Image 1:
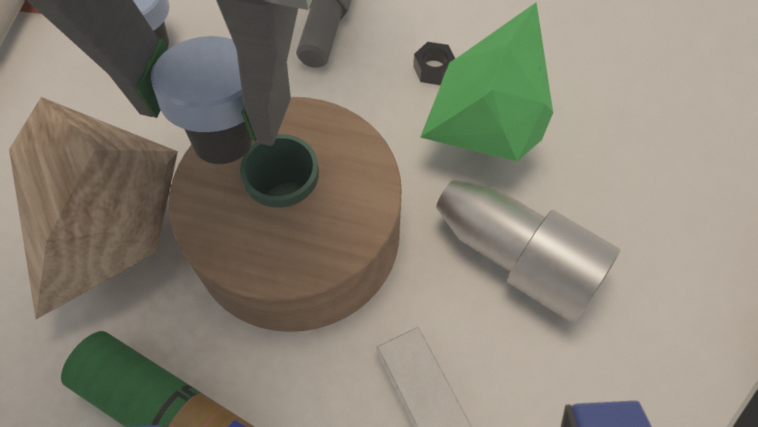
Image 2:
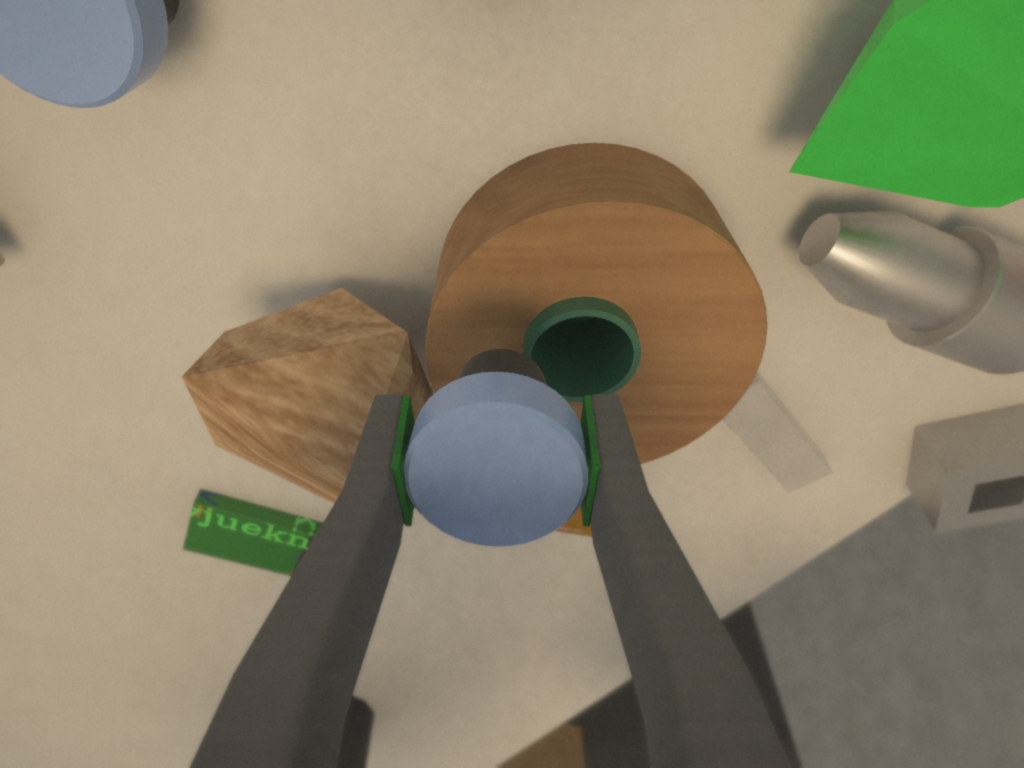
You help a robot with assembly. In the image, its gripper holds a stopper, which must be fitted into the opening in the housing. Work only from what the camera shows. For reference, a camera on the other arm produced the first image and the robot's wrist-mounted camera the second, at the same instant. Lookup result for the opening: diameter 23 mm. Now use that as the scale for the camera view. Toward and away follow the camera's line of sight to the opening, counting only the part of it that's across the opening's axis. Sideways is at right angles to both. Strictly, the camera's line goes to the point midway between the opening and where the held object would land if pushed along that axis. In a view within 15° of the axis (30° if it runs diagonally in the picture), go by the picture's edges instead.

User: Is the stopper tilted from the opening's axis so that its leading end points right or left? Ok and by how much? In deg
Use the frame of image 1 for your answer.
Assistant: left, 5.2°

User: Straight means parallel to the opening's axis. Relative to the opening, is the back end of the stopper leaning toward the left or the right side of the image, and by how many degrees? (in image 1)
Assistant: Toward the right side, 5.2 degrees

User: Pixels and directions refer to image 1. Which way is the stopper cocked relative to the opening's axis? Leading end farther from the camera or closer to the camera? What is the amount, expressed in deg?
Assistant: closer, 9.0°

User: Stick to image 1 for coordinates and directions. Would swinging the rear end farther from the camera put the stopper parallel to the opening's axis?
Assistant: no

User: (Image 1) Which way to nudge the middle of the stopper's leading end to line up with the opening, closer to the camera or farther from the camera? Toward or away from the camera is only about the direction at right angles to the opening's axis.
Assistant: closer

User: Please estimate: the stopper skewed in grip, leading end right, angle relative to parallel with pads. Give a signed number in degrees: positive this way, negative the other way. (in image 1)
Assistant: 1.3
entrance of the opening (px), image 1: (278, 166)
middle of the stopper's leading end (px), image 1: (222, 142)
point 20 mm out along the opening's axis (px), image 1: (269, 132)
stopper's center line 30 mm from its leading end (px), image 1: (206, 71)
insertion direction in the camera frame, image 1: [0.01, 0.46, 0.89]
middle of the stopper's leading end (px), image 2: (501, 388)
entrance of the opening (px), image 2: (581, 358)
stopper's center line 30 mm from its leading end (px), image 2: (495, 478)
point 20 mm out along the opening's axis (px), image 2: (590, 421)
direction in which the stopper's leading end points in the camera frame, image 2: [0.02, -0.52, 0.86]
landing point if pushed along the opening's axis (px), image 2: (502, 362)
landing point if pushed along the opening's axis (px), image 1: (228, 157)
